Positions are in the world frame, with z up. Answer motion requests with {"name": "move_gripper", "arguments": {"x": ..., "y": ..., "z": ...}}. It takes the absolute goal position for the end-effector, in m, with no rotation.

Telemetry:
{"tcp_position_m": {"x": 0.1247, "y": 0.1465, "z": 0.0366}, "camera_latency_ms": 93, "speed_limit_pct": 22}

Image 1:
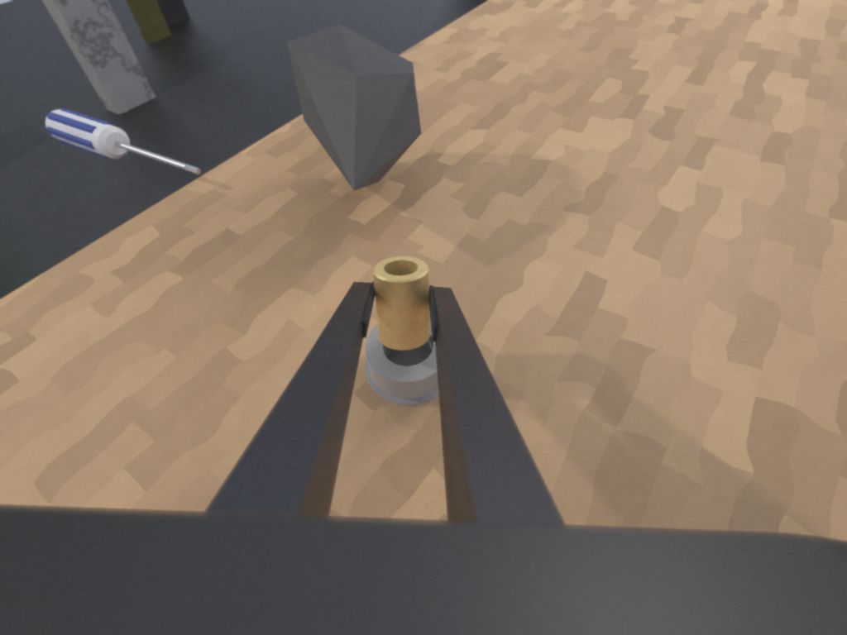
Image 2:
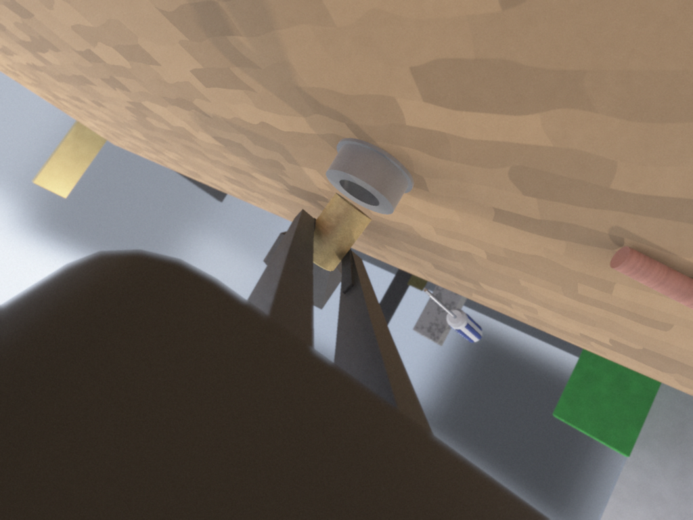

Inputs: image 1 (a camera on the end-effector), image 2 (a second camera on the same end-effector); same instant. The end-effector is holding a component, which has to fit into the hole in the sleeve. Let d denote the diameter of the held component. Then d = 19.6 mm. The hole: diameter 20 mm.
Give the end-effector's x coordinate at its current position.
0.1247 m

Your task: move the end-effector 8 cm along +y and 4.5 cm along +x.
{"name": "move_gripper", "arguments": {"x": 0.1697, "y": 0.2265, "z": 0.0366}}

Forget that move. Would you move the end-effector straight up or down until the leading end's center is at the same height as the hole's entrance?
{"name": "move_gripper", "arguments": {"x": 0.1247, "y": 0.1465, "z": 0.0305}}
